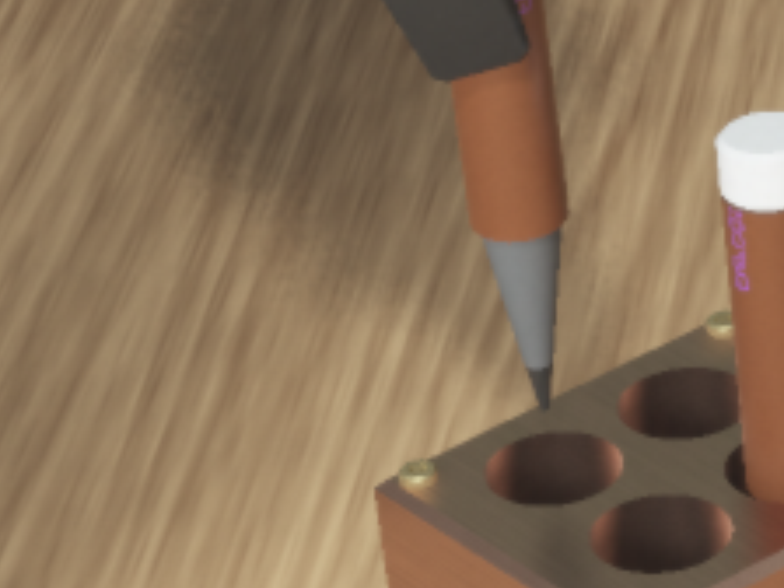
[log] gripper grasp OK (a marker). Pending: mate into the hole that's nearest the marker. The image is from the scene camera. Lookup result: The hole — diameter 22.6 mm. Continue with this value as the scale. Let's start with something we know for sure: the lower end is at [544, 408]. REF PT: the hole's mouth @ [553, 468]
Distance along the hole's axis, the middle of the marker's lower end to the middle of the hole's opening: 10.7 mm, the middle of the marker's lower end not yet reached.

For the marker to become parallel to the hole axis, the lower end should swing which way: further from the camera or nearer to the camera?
Nearer
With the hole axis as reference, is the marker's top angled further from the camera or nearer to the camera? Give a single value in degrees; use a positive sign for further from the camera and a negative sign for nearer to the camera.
-3
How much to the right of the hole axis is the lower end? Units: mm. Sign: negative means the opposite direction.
-0.3
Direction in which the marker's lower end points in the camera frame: [0.15, 0.82, 0.55]
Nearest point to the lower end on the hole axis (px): [547, 412]
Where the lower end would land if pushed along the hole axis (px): [551, 463]
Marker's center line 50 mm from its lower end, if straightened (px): [512, 134]
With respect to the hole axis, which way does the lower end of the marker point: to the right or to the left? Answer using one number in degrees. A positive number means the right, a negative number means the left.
+1
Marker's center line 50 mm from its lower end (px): [509, 142]
